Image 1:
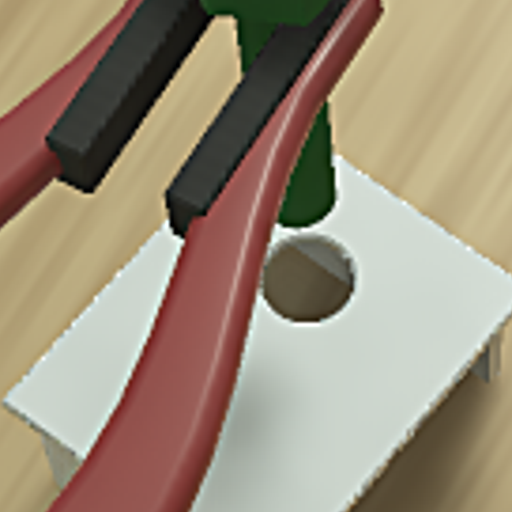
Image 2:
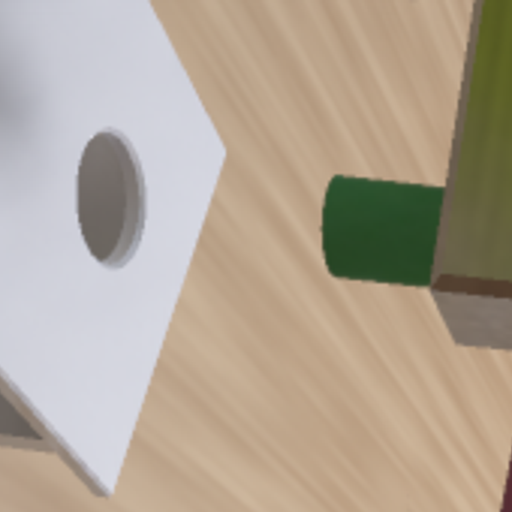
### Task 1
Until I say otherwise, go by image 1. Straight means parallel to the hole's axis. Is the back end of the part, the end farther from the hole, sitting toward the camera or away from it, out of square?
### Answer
Away from it
